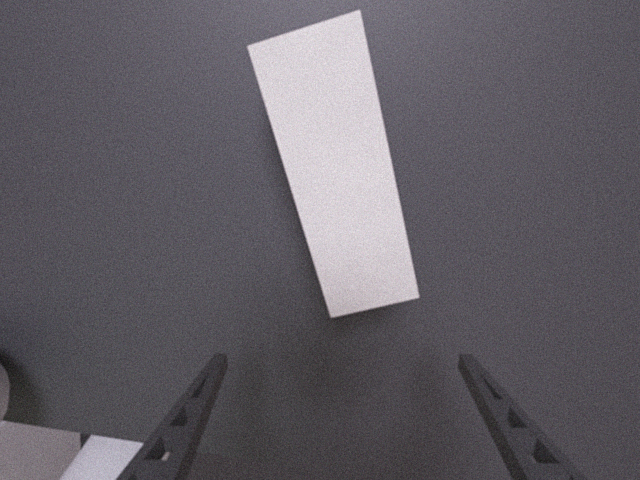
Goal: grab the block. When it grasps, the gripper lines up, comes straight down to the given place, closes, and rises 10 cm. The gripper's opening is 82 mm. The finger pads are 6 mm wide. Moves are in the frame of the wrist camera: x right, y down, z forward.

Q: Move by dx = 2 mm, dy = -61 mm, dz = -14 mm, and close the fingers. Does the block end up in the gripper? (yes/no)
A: yes
